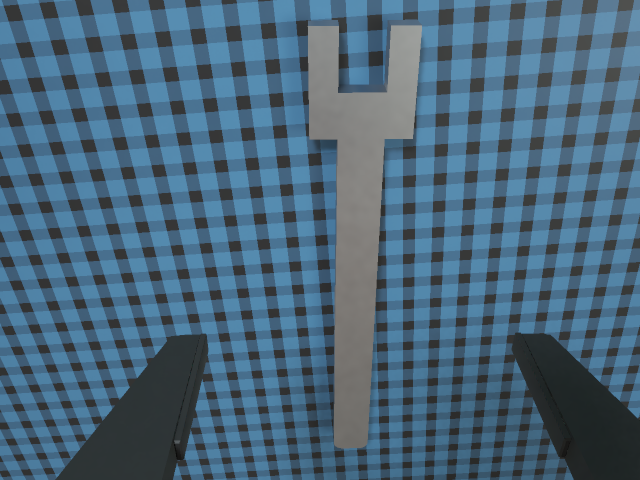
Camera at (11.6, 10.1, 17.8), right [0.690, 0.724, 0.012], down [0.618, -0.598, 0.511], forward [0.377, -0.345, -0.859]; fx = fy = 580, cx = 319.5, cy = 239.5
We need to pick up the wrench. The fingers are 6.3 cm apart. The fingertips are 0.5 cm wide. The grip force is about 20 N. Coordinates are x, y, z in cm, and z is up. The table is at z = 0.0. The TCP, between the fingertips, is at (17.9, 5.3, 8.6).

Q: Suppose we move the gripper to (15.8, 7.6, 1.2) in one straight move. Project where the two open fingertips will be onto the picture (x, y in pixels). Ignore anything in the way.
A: (241, 88) and (460, 88)

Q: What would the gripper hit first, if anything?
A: Nothing

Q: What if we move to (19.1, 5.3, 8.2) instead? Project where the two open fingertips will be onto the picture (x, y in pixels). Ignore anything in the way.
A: (252, 359) and (537, 357)

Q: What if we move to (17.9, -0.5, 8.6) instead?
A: (48, 471) and (310, 470)

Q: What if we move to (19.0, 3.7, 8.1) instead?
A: (202, 390) and (474, 389)

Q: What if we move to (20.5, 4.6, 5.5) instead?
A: (282, 332) and (512, 331)

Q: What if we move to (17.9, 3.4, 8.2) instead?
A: (155, 373) and (437, 372)
